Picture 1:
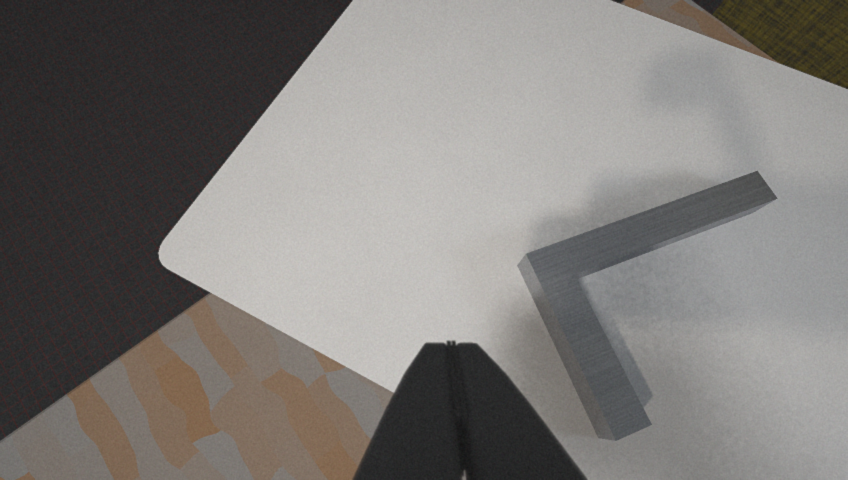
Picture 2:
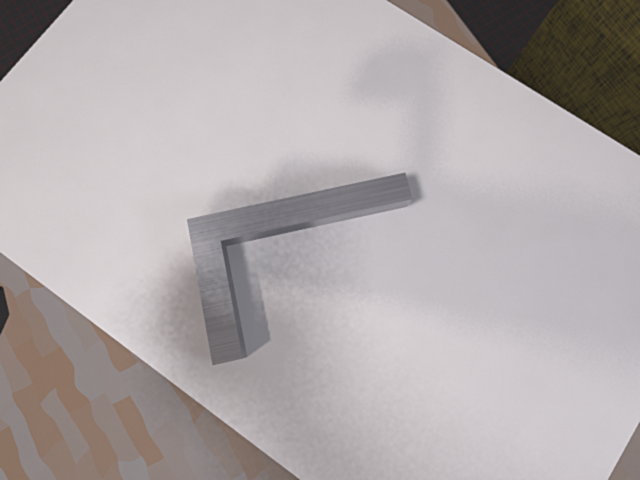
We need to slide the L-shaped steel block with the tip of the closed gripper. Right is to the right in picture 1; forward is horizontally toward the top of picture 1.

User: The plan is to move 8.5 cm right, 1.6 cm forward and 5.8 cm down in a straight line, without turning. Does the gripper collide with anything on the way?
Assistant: No
